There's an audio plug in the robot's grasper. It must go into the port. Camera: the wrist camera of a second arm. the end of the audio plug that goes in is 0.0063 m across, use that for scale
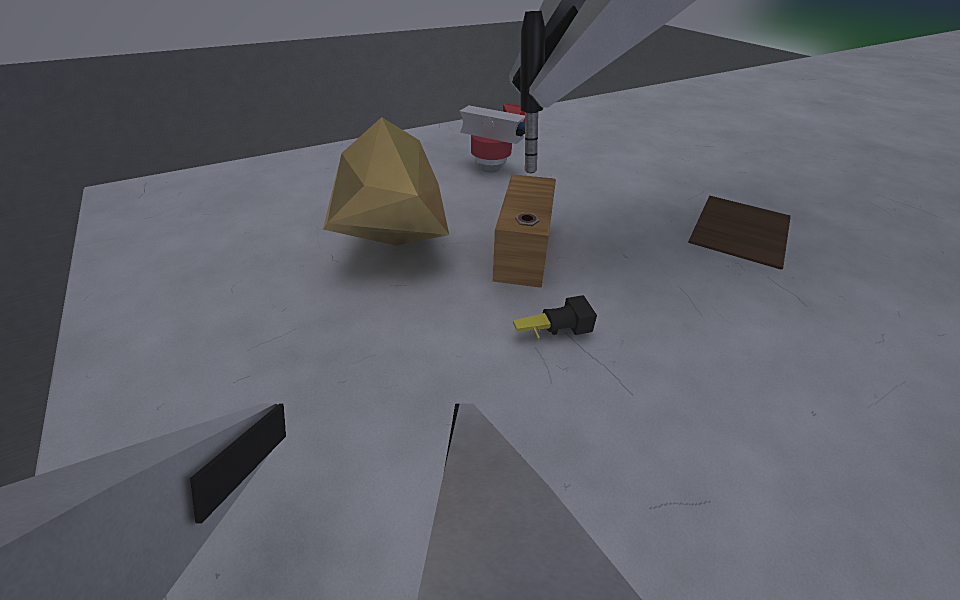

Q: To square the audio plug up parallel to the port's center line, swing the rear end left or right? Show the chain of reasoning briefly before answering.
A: Tip at [530, 172]
50 mm back along its center line: [532, 62]
If it were straight, that would be at [541, 65]
The difference has a component of 8.7 px left
At about 2.23 px/mm, that's 8.7 / 2.23 = 3.9 mm
Its rear end leans asin(3.9 / 50) = 4° that way, so its tip points right
=> Right
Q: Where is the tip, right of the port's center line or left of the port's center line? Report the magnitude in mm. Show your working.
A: Tip at [530, 172], port at [527, 218]
Gap along the axis ≈ 27.9 mm
Pushed straight in, it lands at [526, 219]
Its miss has a component of 0.8 px left
Scale that way ≈ 1.78 px/mm
Offset = 0.8 / 1.78 = 0.4 mm
=> 0.4 mm left
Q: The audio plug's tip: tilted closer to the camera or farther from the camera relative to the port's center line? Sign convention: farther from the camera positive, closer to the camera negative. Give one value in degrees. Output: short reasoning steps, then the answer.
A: If it were straight, the audio plug would be seen about 66° from end-on
It's seen about 73° from end-on
Its rear end leans 73 - 66 = 7° farther from the camera, so its tip points closer to the camera
=> -7
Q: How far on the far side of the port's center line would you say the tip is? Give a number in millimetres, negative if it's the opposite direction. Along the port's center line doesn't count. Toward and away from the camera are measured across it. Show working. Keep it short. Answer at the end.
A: Tip at [530, 172], port at [527, 218]
Gap along the axis ≈ 27.9 mm
Pushed straight in, it lands at [526, 219]
Its miss has a component of 1.3 px closer to the camera
Scale that way ≈ 0.9 px/mm
Offset = 1.3 / 0.9 = 1.4 mm
=> -1.4
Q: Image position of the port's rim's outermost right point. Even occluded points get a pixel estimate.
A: [533, 218]
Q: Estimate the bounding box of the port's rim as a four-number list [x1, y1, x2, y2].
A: [521, 215, 533, 221]
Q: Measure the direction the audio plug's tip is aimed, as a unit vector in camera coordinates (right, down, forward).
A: [0.04, 0.83, 0.56]
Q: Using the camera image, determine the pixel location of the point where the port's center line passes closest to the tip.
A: [531, 170]
